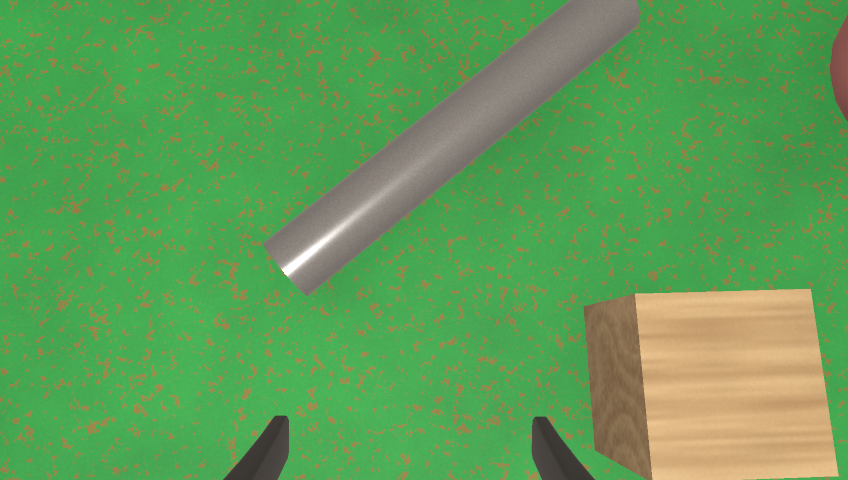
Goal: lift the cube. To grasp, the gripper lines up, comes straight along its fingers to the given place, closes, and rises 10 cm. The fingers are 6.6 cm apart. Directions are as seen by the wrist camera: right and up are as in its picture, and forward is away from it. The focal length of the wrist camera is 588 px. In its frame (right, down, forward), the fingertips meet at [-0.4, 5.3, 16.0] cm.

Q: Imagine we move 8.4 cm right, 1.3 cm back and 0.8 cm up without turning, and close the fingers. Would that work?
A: No

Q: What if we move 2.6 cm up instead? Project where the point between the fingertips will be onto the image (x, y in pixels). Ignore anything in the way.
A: [410, 338]

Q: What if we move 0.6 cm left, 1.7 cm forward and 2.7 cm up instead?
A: [391, 325]

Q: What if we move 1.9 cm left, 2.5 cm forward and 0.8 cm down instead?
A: [352, 435]

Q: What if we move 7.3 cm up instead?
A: [410, 168]

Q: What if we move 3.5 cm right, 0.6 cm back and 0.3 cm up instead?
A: [542, 432]

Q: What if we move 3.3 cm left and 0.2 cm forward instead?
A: [292, 433]
